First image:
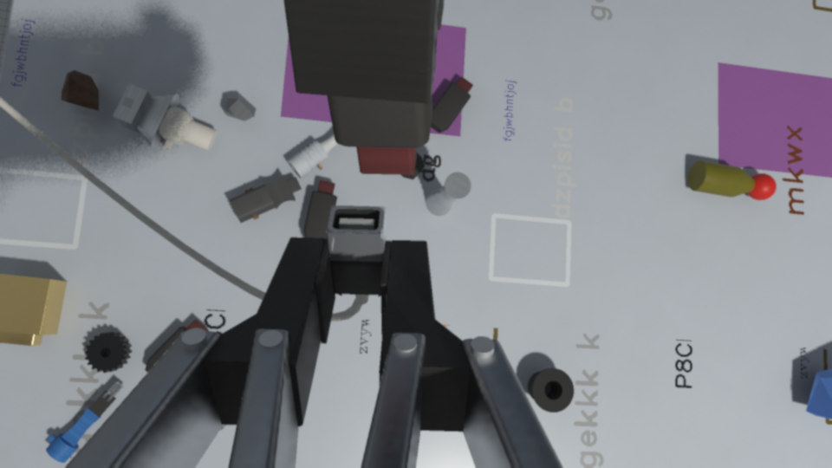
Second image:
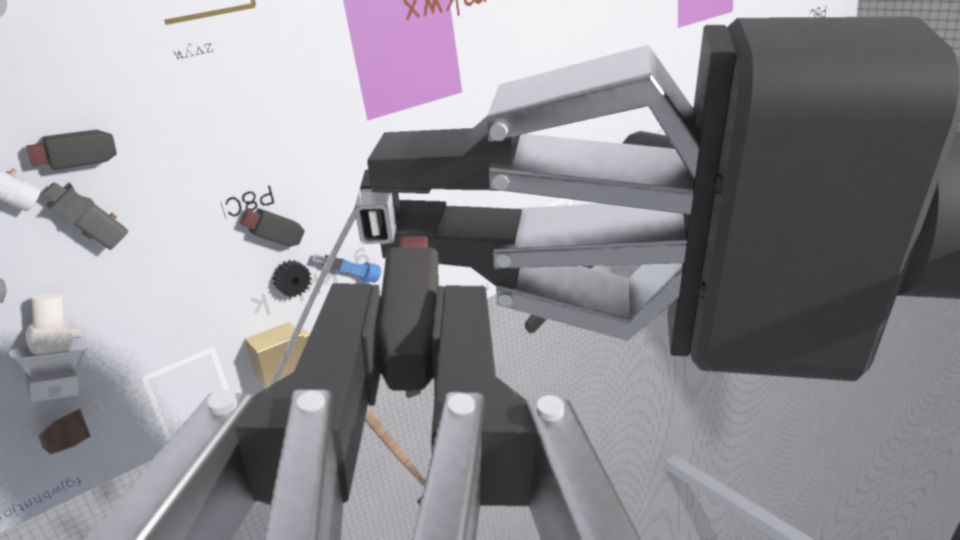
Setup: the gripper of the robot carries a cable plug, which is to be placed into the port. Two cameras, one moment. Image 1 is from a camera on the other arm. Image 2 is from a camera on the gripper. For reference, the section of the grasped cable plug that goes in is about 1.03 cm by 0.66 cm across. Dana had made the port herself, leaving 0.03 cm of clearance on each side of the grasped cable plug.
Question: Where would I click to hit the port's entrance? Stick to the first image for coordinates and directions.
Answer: (356, 219)
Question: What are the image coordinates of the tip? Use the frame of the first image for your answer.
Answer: (388, 164)
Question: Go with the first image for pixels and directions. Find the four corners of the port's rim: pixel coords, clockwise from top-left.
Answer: (335, 208), (380, 209), (378, 230), (331, 229)
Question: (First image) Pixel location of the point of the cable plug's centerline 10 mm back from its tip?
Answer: (384, 120)
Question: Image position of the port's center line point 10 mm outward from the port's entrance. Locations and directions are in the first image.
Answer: (354, 187)
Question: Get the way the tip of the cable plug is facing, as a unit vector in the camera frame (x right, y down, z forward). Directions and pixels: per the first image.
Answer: [0.05, 0.70, 0.71]
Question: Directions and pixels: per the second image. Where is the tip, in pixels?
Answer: (414, 252)
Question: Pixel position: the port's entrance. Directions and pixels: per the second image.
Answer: (373, 224)
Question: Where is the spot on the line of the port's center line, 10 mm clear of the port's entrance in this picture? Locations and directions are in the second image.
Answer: (369, 244)
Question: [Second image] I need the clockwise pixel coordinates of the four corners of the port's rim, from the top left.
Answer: (358, 209), (383, 208), (388, 240), (364, 241)
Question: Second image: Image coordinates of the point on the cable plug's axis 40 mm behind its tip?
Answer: (406, 370)
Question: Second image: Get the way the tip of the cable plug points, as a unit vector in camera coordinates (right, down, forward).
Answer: [-0.02, -0.63, 0.77]
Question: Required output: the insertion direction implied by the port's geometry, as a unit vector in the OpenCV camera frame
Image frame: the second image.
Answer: [0.00, -0.58, 0.81]
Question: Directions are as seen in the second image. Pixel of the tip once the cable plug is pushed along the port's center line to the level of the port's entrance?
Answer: (422, 195)
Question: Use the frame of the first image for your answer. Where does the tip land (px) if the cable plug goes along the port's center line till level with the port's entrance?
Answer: (390, 266)
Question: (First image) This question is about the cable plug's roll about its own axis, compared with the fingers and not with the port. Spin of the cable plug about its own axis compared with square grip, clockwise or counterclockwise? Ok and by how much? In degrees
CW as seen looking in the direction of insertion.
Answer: Clockwise, 0.1 deg
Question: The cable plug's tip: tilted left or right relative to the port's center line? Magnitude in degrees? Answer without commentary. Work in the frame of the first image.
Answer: Right, 3.7 deg
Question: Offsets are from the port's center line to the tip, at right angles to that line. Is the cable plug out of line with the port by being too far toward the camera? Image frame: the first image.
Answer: Yes
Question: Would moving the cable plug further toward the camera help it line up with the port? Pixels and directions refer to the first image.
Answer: No
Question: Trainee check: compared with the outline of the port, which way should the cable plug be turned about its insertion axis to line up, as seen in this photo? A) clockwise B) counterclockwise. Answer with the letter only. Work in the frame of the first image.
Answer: B
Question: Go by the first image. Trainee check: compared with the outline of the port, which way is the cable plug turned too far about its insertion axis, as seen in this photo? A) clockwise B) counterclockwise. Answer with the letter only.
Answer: A
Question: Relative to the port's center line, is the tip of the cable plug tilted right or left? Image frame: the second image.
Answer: Left
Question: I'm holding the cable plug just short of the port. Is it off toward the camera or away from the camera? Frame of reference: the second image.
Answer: It's off toward the camera.
